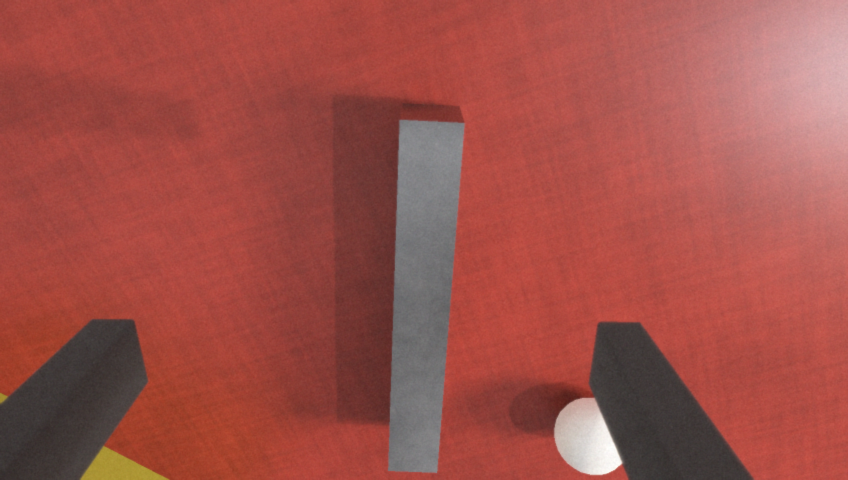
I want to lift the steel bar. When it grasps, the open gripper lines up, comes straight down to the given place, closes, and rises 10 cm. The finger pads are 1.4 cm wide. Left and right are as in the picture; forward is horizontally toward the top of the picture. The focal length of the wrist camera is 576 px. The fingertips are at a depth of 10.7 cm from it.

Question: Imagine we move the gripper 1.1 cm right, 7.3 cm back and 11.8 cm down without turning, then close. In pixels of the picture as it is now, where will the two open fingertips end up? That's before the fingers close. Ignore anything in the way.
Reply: [326, 332] and [524, 334]

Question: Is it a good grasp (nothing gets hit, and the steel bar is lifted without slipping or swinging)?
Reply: Yes

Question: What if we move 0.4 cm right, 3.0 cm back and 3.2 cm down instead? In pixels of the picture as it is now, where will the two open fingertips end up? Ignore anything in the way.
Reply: [235, 375] and [559, 377]

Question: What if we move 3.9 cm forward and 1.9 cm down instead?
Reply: [144, 118] and [591, 122]

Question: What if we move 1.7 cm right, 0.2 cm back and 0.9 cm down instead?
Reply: [249, 333] and [665, 335]

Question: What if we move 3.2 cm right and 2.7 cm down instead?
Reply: [333, 282] and [698, 284]
